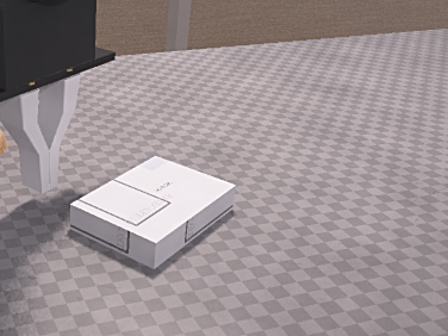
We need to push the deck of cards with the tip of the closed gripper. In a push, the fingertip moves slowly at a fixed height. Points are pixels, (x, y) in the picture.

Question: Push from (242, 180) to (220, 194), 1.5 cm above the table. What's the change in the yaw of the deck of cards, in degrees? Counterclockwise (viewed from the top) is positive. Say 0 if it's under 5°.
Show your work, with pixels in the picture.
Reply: In the picture, it goes mostly left.
The center of mass is at (154, 206). Projected to the push's height, it's at (155, 199).
The push's line passes below the center of mass.
Pushing left, below the center of mass, turns it clockwise.
Answer: -8
